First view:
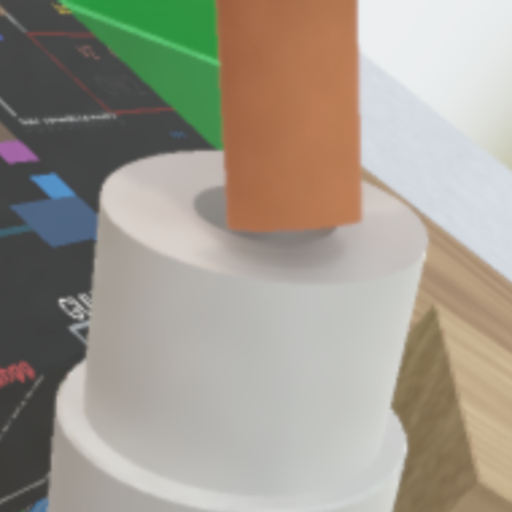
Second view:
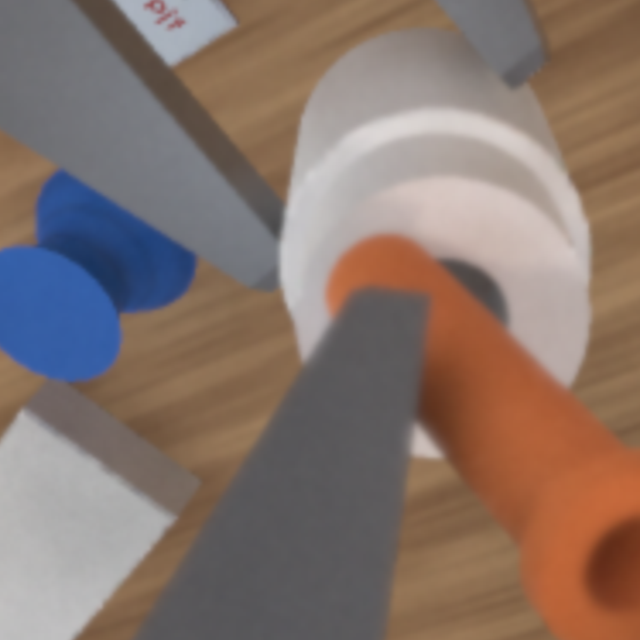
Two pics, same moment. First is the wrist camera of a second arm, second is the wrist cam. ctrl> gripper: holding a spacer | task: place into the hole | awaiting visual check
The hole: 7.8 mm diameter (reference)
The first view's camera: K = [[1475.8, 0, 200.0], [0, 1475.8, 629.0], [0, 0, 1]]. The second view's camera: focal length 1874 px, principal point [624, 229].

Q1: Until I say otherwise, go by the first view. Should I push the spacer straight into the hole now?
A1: Not yet. Tilt the spacer's tail end 12 deg right and 16 deg towards the camera, pivoting on its tip. Shift the spacer 1.6 mm left and 4.2 mm away from the camera. Then guide it straight in.
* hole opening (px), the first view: [265, 212]
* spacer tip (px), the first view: [294, 223]
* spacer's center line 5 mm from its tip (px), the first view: [290, 118]
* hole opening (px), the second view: [444, 320]
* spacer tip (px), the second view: [381, 288]
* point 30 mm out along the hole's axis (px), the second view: [470, 532]
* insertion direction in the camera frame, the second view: [-0.13, -0.27, 0.96]
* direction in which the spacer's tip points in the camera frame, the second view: [-0.44, -0.34, 0.83]
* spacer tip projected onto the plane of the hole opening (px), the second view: [381, 281]
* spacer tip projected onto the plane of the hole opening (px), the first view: [290, 248]
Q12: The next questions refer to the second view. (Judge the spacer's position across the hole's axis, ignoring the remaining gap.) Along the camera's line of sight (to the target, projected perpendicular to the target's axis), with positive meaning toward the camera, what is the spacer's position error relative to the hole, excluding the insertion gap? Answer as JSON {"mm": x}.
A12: {"mm": 2.7}
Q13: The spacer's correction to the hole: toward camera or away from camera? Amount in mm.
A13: Away from camera, 2.7 mm.
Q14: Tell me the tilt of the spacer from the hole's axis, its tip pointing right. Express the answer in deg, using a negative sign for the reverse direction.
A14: -19
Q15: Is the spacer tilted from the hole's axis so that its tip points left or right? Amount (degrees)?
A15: left, 19 deg
